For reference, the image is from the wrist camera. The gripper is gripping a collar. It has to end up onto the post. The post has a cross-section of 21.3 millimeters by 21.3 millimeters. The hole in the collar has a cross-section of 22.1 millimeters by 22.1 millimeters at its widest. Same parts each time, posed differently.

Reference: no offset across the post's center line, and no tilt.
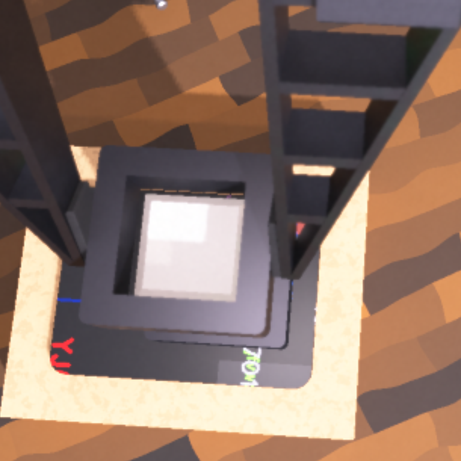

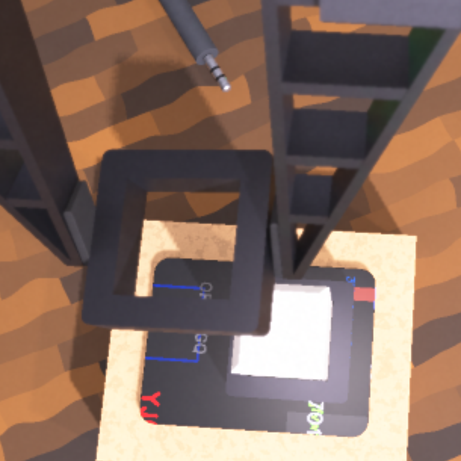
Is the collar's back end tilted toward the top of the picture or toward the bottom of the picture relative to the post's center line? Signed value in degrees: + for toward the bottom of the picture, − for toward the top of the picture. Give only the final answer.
-1

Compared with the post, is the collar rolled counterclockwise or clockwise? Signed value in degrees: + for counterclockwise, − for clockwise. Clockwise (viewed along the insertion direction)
0

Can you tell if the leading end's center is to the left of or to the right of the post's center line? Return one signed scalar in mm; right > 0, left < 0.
-13.9

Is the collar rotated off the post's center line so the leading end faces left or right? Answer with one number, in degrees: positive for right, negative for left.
9

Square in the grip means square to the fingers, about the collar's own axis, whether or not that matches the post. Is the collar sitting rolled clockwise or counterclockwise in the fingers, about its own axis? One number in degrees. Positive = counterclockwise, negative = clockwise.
0

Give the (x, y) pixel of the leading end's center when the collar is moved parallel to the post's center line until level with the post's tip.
x=220, y=271

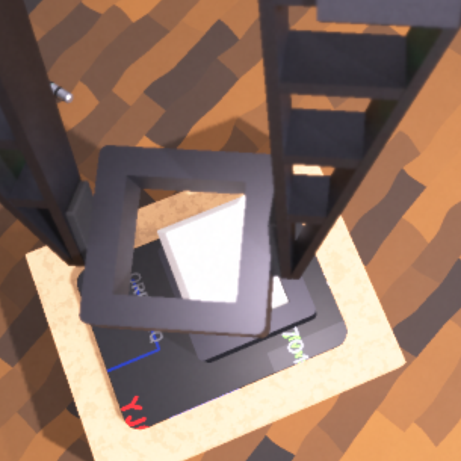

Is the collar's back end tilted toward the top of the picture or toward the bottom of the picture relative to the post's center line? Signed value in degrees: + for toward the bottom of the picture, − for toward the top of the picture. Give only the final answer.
2

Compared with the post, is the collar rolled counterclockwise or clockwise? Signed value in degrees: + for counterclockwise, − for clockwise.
-27

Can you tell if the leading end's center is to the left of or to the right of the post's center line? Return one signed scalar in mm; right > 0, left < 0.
-1.2

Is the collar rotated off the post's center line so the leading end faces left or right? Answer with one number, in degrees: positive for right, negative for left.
1

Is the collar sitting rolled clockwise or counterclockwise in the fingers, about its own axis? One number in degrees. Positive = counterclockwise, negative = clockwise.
0

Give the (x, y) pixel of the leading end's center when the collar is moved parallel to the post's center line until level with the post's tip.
x=209, y=268

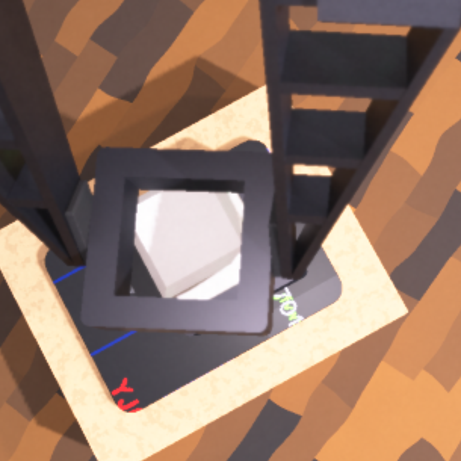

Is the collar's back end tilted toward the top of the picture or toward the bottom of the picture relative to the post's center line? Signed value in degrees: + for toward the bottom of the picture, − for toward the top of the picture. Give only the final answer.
-5

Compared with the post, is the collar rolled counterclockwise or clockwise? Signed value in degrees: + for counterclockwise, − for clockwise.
-31

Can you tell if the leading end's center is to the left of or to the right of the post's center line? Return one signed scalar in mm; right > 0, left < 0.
2.2

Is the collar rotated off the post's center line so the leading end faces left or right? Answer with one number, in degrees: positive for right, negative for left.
0

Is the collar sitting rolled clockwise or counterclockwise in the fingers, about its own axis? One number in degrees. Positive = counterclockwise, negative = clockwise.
1

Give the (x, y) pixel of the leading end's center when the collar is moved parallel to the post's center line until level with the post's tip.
x=194, y=248
